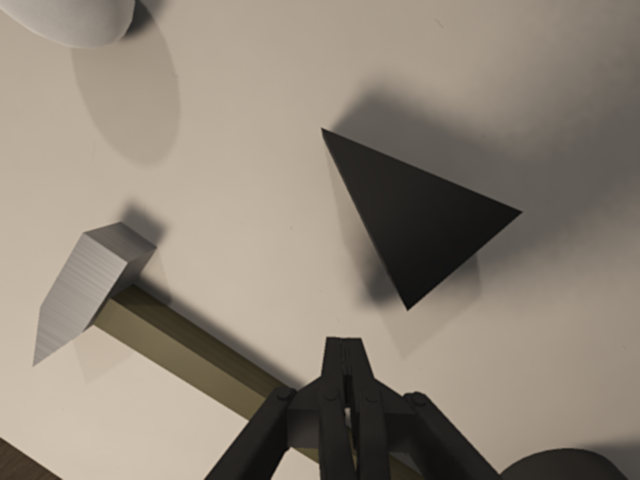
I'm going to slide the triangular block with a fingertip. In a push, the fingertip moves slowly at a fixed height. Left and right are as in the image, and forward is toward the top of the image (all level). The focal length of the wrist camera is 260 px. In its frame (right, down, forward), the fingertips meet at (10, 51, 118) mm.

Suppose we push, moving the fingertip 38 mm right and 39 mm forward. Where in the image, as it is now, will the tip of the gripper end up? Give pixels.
(439, 273)

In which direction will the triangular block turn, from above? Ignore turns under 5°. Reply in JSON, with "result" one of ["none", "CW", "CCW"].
{"result": "CCW"}

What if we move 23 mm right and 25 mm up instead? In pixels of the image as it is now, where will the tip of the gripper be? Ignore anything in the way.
(409, 401)

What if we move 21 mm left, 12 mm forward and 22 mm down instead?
(300, 302)

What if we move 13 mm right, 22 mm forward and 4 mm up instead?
(377, 314)

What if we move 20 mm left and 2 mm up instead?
(297, 355)
